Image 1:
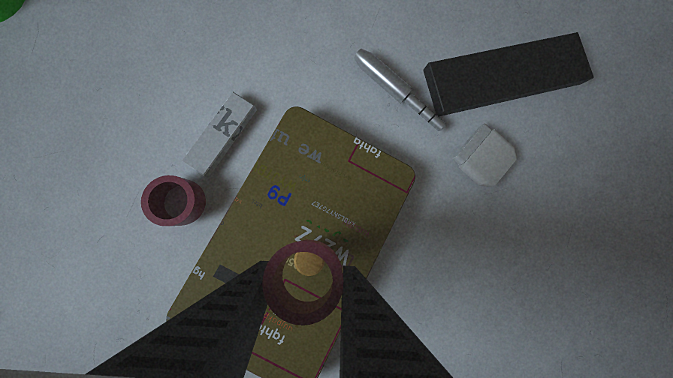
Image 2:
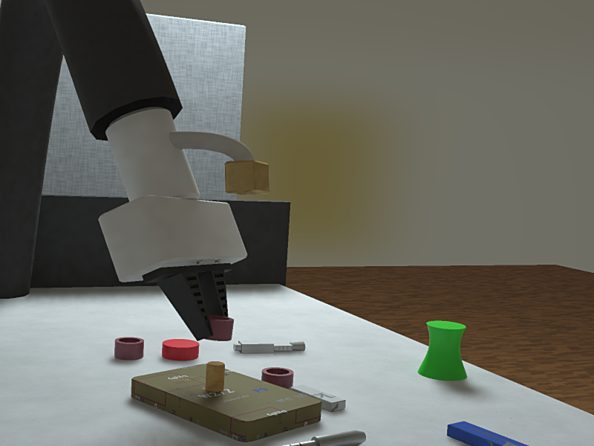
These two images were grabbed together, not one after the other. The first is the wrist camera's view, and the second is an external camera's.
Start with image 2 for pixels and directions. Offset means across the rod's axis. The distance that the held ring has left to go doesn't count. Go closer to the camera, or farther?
Closer.
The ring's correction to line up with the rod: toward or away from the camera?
Toward
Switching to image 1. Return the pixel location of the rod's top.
(309, 260)
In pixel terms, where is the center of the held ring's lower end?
(308, 274)
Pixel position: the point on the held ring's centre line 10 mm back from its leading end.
(304, 279)
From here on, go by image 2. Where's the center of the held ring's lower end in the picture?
(214, 337)
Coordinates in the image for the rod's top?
(215, 363)
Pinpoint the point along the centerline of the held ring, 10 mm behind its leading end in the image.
(215, 324)
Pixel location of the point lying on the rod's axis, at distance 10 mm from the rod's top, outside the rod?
(216, 350)
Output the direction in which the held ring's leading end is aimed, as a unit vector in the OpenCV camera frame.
[-0.12, 0.99, 0.02]
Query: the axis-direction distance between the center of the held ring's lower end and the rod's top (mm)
19.3 mm
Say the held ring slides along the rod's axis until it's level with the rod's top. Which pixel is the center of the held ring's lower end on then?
(212, 362)
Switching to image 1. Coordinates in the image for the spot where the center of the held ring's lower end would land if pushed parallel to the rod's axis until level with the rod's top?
(309, 266)
